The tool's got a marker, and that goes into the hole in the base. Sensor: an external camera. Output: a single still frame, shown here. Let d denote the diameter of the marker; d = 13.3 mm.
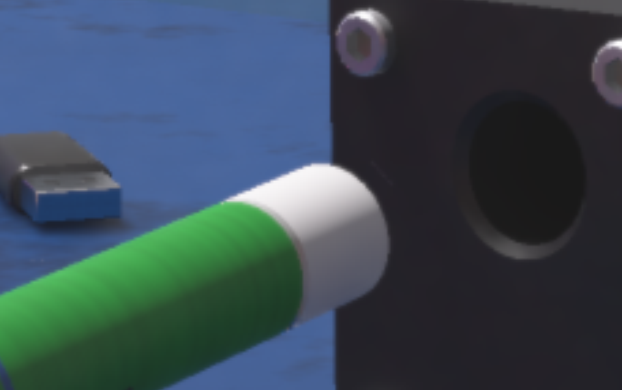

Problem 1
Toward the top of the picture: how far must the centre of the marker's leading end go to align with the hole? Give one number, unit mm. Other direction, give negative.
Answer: 1

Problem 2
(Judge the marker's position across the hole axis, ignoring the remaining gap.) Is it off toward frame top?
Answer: No

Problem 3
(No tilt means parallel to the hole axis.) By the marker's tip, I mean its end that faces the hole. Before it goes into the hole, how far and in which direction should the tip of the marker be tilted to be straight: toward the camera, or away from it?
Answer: 4° toward the camera

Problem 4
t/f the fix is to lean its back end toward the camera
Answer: false

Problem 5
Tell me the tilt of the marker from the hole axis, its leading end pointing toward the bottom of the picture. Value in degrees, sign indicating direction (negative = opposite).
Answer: -6

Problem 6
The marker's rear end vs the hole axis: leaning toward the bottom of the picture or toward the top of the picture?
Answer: Down

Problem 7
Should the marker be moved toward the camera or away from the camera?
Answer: toward the camera

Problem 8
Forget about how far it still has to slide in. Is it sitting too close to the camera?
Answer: No
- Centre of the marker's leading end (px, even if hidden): (336, 230)
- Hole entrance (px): (518, 174)
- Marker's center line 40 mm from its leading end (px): (75, 346)
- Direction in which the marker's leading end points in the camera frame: [0.54, -0.22, 0.81]
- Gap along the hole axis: 22 mm
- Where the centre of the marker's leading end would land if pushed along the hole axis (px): (482, 192)
